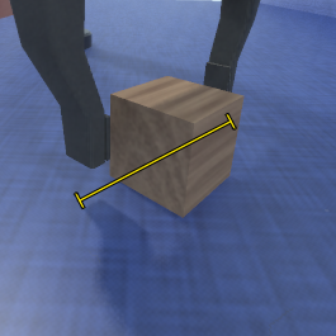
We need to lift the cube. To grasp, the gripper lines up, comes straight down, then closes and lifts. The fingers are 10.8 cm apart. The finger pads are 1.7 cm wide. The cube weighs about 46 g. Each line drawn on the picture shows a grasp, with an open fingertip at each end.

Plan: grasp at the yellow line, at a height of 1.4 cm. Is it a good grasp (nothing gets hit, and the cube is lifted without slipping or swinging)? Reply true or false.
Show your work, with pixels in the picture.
Open fingertips: (79, 200) and (230, 121)
Way in: clear.
The fingers overlap it by 2.8 cm from their tips.
Width at the pads: 4.2 cm
Once gripped, the pads press on it head-on.
Weight: about 46 g
Center of mass: (174, 137), 0.1 cm horizontally from the middle of where it's gripped
The pads can hold that.
Answer: true
